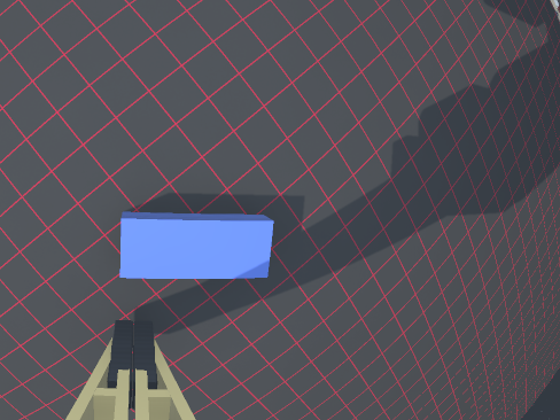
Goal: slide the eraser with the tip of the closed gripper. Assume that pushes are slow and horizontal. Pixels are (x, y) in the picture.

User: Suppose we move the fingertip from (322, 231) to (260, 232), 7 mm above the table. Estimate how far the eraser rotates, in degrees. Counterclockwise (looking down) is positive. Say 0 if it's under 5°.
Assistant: 0
